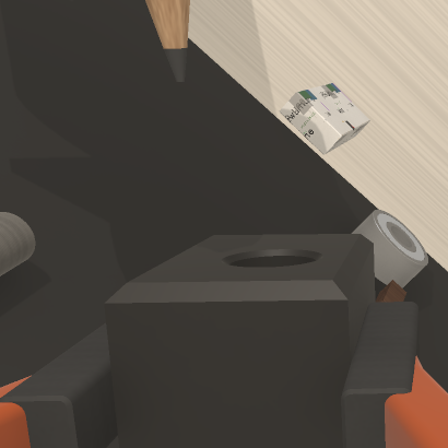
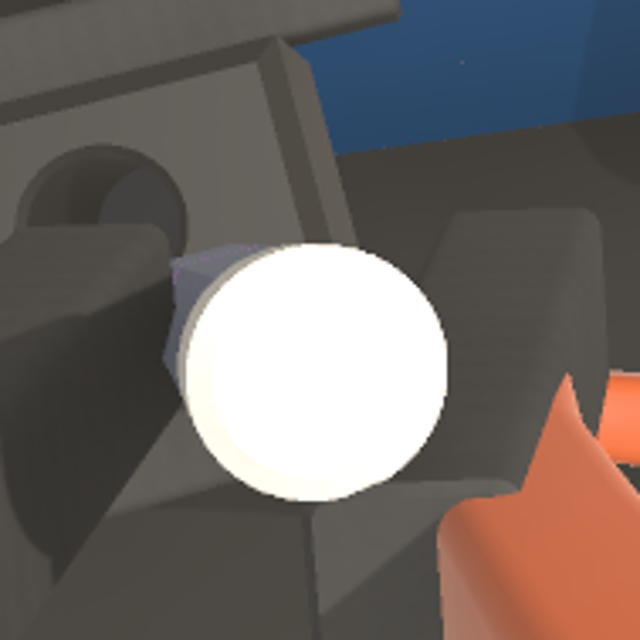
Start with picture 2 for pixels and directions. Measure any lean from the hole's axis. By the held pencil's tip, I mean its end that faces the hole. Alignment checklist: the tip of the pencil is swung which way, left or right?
left

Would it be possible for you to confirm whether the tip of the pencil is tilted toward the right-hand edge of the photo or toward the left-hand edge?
It is tilted toward the left-hand edge.

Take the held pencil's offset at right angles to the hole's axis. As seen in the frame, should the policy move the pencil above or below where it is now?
Above

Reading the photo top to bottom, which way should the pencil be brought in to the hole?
Toward the top

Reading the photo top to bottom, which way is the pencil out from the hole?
Toward the bottom

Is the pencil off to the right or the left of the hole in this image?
The right

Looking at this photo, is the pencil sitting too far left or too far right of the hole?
It's sitting too far right.
